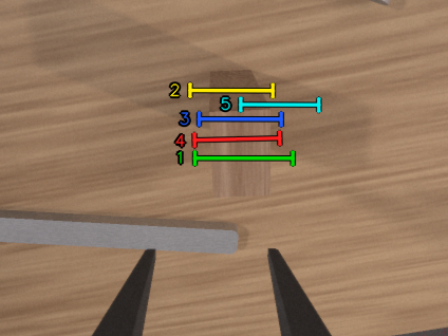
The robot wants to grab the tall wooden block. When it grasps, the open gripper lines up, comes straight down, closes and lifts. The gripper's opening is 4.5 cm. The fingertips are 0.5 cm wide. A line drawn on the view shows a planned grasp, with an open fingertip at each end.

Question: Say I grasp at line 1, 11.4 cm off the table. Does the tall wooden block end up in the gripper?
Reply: No.
